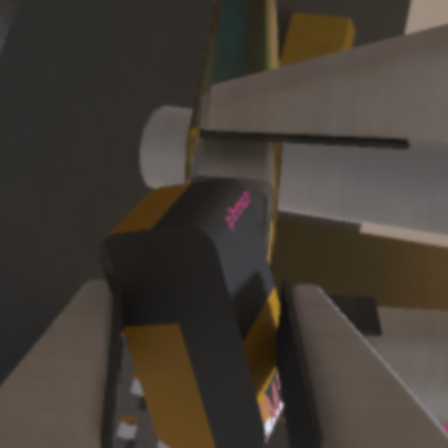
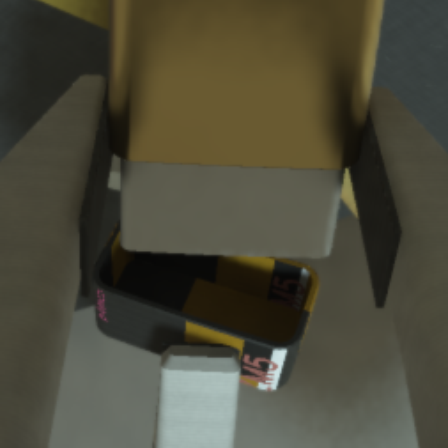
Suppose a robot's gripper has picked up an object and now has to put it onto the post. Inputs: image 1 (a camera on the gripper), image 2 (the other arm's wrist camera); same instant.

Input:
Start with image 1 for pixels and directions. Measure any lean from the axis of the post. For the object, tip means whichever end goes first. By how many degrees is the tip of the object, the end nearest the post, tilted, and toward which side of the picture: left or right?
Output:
15° to the right
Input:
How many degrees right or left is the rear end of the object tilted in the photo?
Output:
15° left.
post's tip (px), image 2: (225, 226)
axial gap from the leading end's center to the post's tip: 10.3 mm
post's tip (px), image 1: (225, 268)
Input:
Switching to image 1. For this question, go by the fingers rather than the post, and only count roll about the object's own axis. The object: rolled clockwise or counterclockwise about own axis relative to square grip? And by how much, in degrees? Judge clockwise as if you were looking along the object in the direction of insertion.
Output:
counterclockwise, 18°
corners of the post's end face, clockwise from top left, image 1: (188, 174), (274, 180), (258, 353), (179, 348)
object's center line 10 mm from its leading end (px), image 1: (197, 329)
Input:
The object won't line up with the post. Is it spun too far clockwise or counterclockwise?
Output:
It's spun 18° too far counterclockwise.
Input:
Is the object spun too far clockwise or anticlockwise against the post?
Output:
anticlockwise
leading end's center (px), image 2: (206, 278)
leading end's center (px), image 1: (222, 291)
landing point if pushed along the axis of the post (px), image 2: (210, 225)
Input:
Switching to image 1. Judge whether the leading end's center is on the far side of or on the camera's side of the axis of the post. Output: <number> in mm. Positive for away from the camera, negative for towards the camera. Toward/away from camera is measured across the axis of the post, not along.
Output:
-2.2
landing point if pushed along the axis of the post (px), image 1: (225, 255)
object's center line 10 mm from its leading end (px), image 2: (202, 310)
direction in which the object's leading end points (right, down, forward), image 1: [0.42, -0.34, 0.84]
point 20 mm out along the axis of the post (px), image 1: (218, 344)
